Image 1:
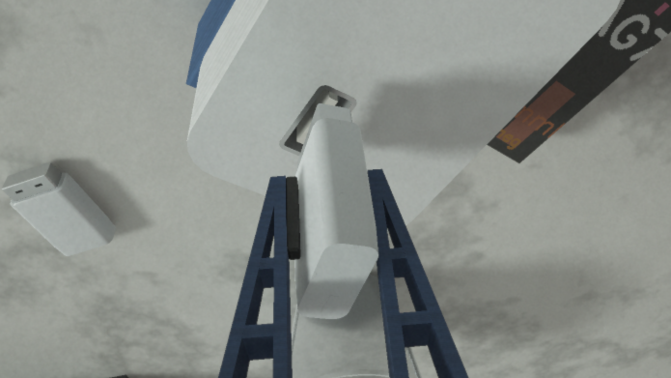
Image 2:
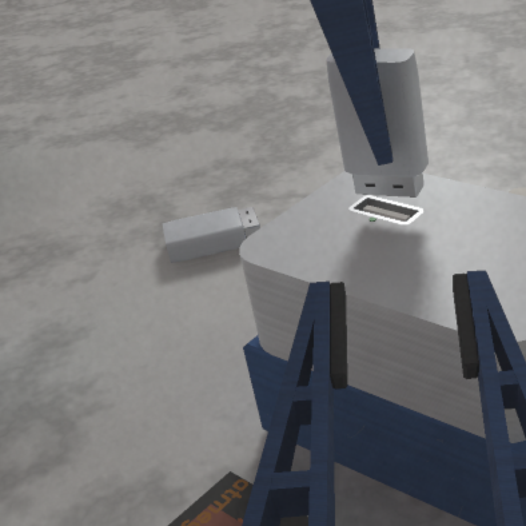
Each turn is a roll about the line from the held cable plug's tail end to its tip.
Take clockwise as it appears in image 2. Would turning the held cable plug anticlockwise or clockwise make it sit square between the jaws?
anticlockwise

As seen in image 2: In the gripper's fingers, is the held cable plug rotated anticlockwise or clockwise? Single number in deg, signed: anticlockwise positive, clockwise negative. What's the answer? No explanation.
-19
